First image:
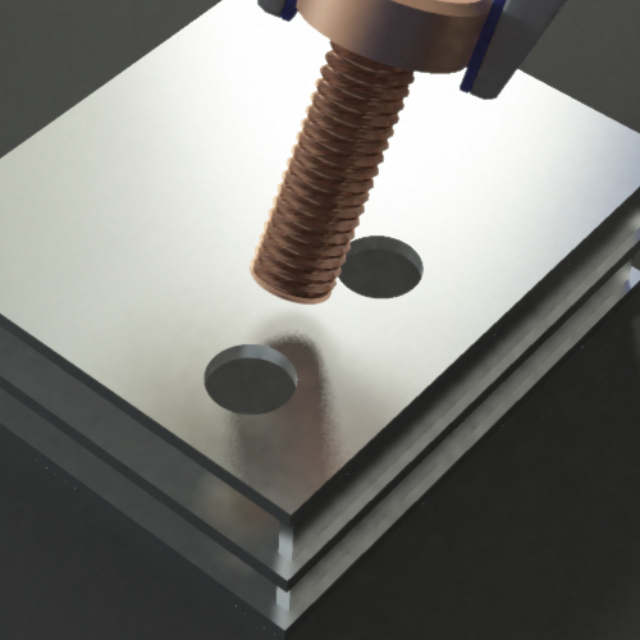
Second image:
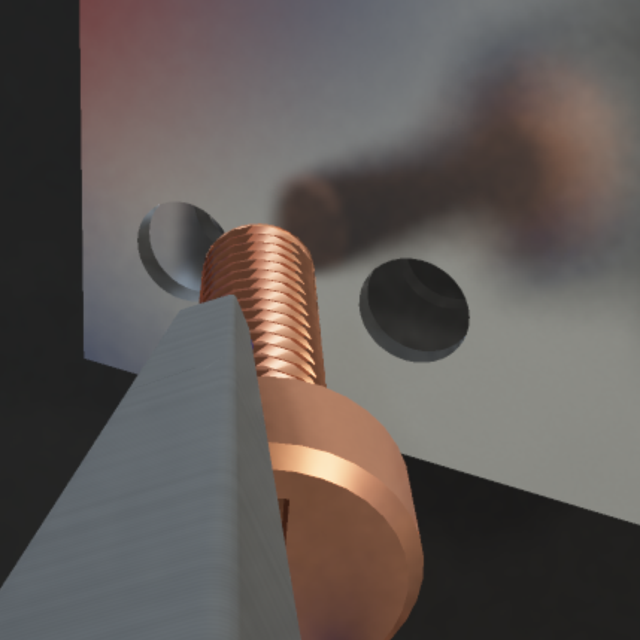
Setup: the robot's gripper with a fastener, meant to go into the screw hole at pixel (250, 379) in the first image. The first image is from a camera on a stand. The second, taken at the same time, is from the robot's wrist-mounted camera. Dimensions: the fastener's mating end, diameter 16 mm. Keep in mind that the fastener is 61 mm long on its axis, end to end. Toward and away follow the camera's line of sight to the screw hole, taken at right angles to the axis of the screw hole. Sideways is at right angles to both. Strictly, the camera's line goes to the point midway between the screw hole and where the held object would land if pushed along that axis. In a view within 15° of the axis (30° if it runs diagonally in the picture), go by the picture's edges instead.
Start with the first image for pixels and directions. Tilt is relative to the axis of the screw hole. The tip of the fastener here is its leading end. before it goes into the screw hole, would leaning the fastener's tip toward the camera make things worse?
yes
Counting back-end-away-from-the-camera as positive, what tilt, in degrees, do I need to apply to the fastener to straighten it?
-19 degrees
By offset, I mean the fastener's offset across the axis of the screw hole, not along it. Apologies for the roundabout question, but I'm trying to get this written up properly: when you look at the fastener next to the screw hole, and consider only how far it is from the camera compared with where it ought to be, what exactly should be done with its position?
Move it closer to the camera
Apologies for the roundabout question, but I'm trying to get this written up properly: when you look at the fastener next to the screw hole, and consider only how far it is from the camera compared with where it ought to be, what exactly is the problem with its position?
It's too far from the camera
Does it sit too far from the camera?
Yes.
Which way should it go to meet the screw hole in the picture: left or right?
Left
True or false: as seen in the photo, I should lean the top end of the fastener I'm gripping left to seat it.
True
